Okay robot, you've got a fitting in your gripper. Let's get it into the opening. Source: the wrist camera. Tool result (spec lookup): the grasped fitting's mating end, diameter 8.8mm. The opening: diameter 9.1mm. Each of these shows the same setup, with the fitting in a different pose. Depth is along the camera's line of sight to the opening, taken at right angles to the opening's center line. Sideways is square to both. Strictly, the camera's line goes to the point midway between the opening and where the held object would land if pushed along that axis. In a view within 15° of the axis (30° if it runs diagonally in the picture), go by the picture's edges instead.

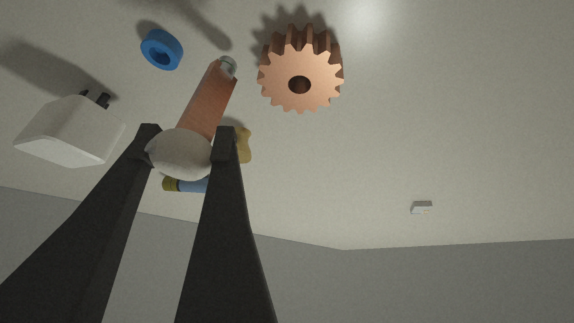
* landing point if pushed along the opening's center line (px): (228, 62)
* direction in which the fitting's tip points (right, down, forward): [0.18, -0.86, 0.47]

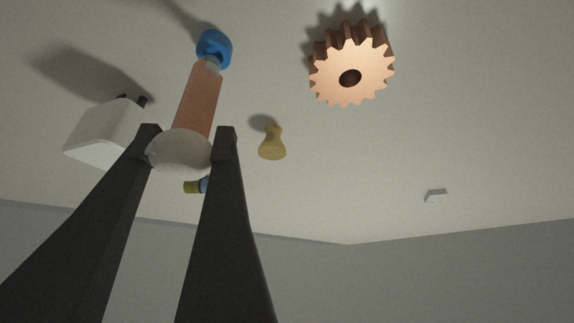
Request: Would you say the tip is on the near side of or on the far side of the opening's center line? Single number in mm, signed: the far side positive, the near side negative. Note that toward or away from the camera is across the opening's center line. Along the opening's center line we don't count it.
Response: 0.0
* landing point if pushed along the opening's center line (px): (213, 56)
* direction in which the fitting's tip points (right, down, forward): [0.02, -0.88, 0.48]

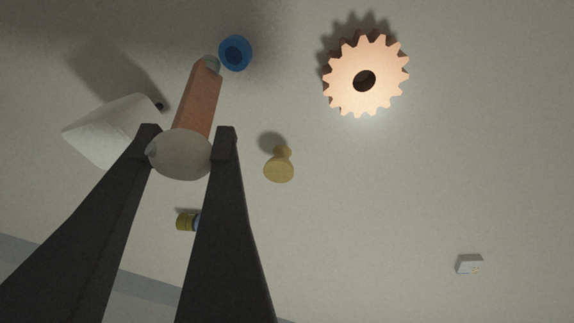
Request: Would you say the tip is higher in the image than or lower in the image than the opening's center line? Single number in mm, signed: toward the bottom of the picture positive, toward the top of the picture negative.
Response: -0.2
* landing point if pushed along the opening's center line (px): (220, 55)
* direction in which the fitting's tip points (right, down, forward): [0.02, -0.88, 0.48]

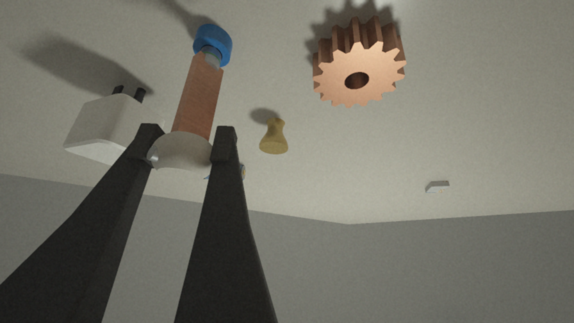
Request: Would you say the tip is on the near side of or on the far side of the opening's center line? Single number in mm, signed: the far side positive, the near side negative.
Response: 0.0
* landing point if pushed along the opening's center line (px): (211, 53)
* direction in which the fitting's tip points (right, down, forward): [0.05, -0.93, 0.38]

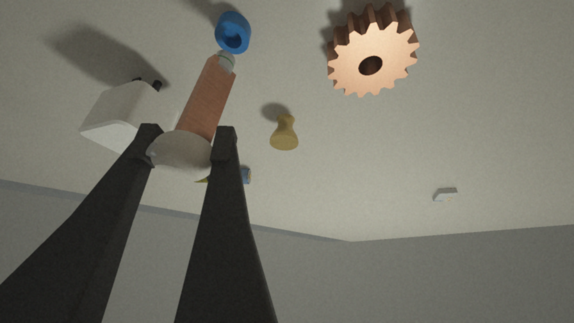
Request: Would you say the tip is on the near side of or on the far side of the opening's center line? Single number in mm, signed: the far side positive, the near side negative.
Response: 2.0
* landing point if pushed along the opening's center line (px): (230, 42)
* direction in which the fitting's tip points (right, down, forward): [0.17, -0.90, 0.41]

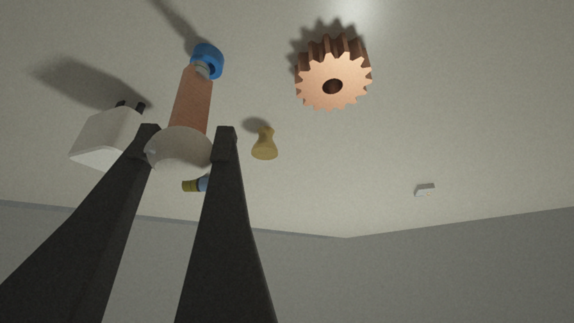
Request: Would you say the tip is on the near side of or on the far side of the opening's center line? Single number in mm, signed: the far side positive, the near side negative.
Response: -4.9
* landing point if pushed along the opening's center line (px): (203, 58)
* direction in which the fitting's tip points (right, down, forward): [-0.11, -0.83, 0.54]

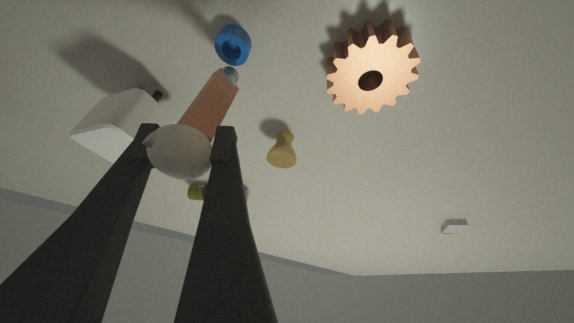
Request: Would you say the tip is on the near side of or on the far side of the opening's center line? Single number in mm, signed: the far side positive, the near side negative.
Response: 7.2
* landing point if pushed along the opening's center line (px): (234, 67)
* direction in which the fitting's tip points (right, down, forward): [0.17, -0.79, 0.59]

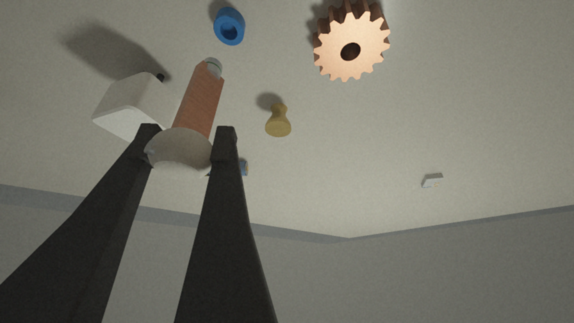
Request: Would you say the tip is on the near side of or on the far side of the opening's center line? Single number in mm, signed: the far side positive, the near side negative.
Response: 1.5
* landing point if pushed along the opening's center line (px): (222, 31)
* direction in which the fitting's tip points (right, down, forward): [0.03, -0.86, 0.51]
